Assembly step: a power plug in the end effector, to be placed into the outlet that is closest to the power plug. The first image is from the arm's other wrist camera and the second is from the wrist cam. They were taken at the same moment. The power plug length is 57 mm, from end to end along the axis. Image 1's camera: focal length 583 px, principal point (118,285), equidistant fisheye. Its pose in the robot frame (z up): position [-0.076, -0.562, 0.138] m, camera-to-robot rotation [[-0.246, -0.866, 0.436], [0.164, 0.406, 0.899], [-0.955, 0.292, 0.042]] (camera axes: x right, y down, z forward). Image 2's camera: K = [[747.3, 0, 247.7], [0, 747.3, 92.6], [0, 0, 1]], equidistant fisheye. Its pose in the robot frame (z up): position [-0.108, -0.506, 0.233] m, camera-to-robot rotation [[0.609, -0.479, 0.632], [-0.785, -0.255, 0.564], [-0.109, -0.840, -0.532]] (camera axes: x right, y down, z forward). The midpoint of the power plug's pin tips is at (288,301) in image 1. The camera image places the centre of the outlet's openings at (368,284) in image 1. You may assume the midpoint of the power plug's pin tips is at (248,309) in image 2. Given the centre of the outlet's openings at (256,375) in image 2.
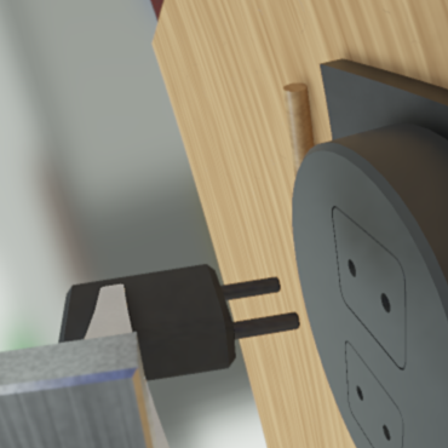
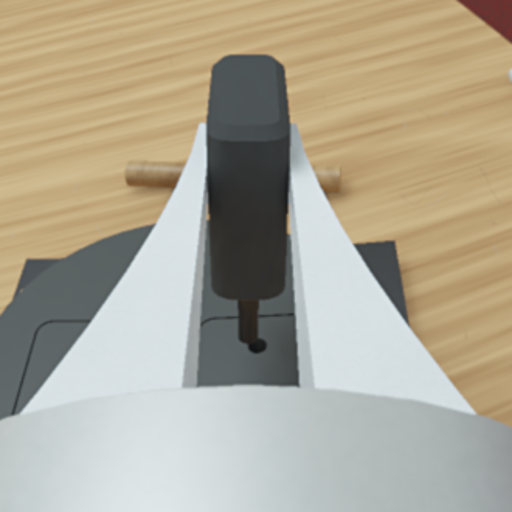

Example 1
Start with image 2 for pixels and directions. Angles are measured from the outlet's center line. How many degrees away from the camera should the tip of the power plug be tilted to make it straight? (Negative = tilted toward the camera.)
5°

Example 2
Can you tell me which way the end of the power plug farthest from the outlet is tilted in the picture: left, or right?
Right

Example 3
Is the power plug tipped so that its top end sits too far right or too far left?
right

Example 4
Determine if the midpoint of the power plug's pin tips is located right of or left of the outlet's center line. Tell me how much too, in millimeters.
Right, 1 mm

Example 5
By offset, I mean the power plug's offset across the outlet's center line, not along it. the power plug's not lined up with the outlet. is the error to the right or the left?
to the right

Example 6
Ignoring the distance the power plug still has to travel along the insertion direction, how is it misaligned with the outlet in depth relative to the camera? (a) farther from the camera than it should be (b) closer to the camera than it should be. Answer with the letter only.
a

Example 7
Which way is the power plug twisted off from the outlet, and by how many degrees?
Counterclockwise, 2°
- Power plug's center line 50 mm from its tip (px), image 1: (92,331)
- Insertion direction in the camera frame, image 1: [0.96, -0.29, -0.04]
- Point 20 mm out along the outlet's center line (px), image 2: (247,324)
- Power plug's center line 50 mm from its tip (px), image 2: (248,116)
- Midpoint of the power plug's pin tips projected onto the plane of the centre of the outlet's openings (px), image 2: (257,363)
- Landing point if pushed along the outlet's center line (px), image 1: (361,277)
